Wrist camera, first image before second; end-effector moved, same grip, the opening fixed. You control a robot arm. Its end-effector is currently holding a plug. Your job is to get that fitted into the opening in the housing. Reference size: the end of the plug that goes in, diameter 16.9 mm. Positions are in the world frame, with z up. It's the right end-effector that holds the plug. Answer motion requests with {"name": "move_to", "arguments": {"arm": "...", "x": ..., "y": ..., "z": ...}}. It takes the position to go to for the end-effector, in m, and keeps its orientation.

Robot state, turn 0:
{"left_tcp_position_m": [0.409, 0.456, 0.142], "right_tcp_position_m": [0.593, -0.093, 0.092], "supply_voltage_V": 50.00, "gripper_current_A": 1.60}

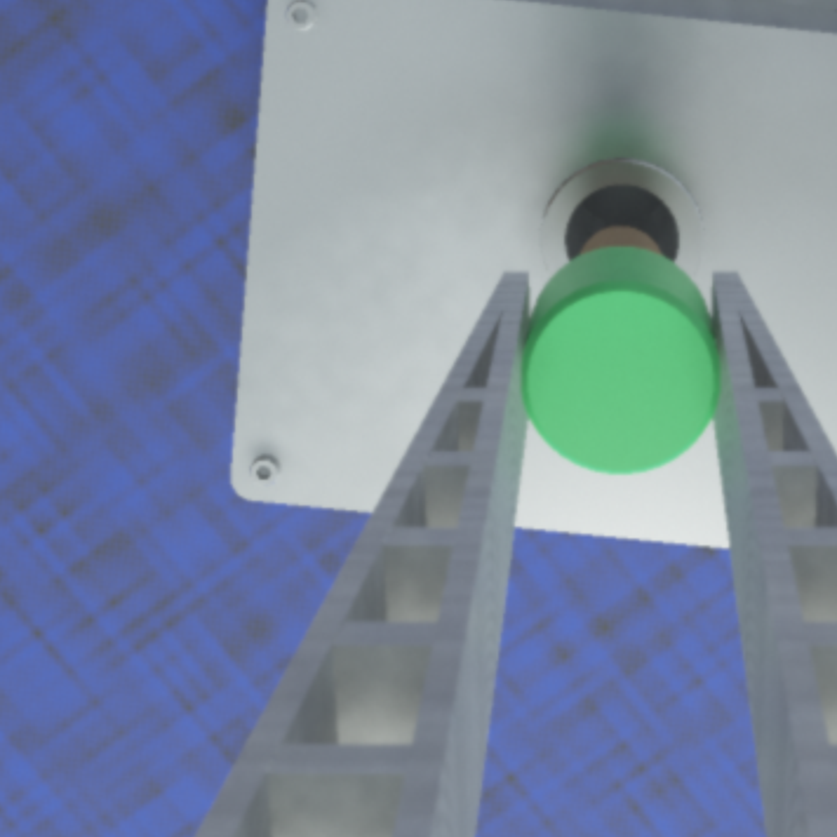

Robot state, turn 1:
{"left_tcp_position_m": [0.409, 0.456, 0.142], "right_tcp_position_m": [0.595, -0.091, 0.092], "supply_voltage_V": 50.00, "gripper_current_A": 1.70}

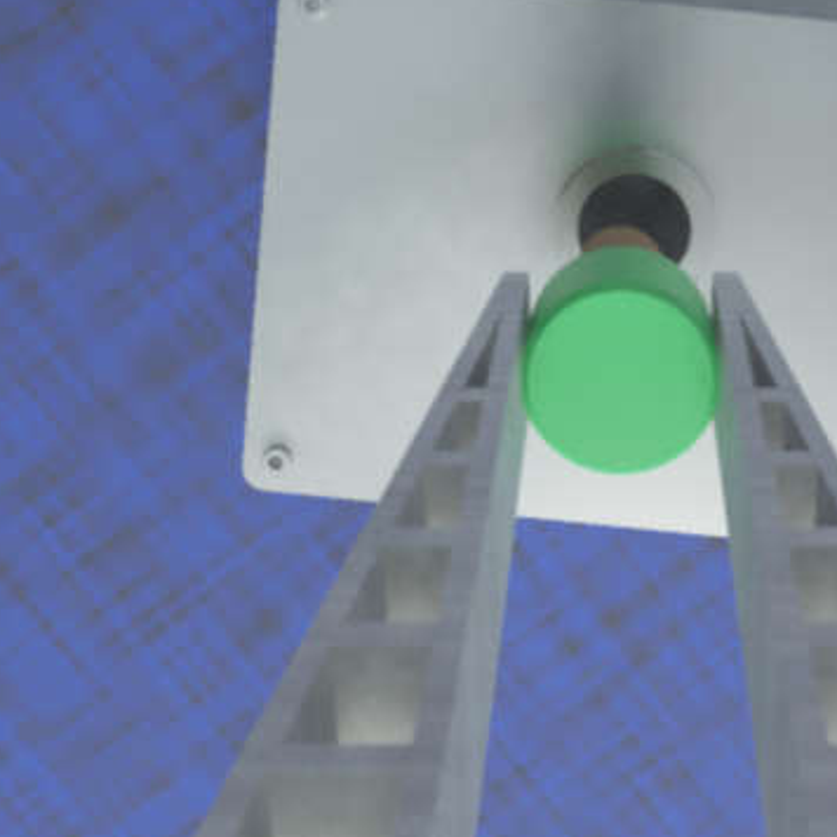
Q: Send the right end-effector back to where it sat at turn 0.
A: {"name": "move_to", "arguments": {"arm": "right", "x": 0.593, "y": -0.093, "z": 0.092}}
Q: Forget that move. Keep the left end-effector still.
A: {"name": "move_to", "arguments": {"arm": "left", "x": 0.409, "y": 0.456, "z": 0.142}}
